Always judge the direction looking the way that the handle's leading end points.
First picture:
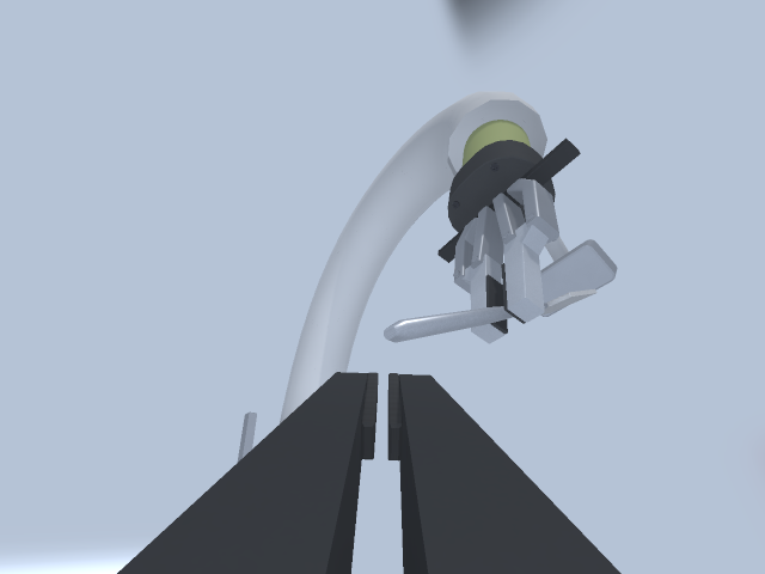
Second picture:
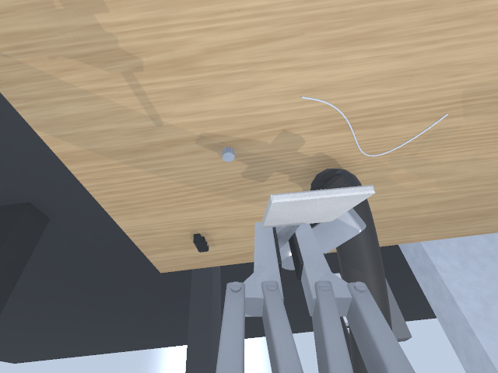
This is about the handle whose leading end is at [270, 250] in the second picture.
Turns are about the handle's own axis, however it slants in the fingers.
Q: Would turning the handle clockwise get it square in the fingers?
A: Yes
